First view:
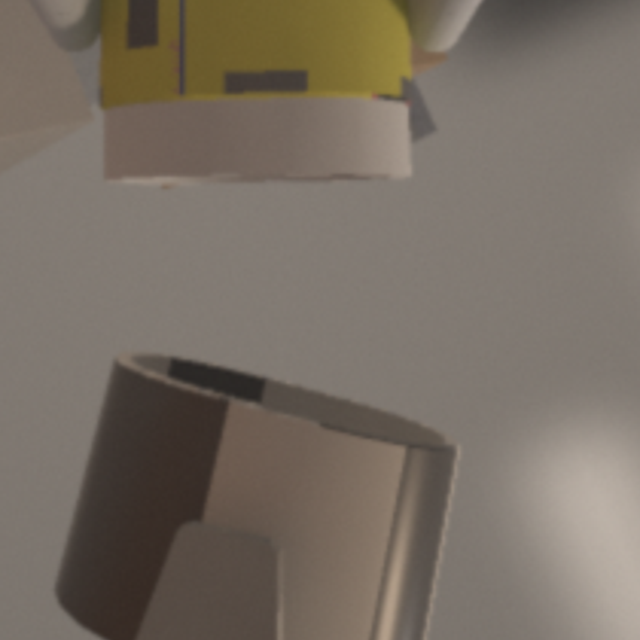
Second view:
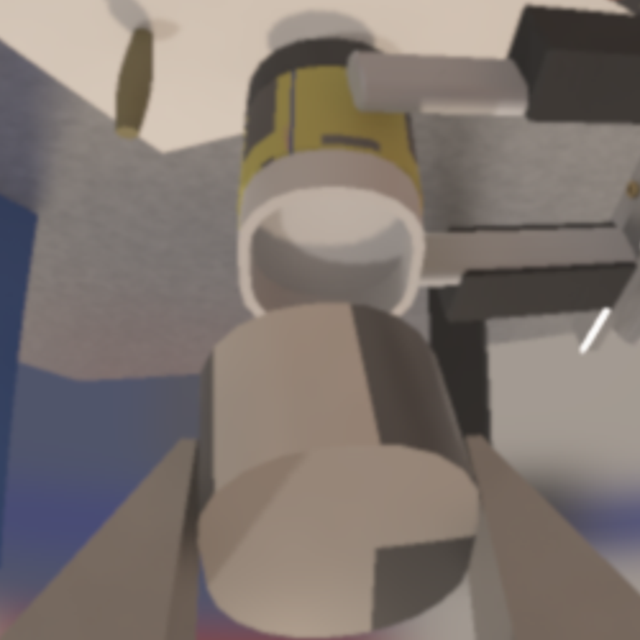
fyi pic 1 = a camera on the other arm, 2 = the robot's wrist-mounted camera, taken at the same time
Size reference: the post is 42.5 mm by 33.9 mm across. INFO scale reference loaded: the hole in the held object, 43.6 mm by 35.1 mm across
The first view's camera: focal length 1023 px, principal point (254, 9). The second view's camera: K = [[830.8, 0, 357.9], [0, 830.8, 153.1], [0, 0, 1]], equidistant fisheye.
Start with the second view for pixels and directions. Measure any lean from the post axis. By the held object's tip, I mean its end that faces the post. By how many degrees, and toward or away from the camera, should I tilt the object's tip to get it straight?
14 degrees, toward the camera.

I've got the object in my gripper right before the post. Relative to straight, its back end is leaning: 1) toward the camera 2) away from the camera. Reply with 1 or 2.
1

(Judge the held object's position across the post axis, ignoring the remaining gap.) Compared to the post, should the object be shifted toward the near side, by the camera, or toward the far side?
Toward the near side, 3.0 mm.

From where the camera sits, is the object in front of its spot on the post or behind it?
behind

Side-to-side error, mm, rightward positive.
-2.5 mm

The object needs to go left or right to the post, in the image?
Right

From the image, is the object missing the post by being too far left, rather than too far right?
Yes

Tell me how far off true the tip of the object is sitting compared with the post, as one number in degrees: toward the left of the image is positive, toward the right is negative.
5°

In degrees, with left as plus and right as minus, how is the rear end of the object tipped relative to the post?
-5°
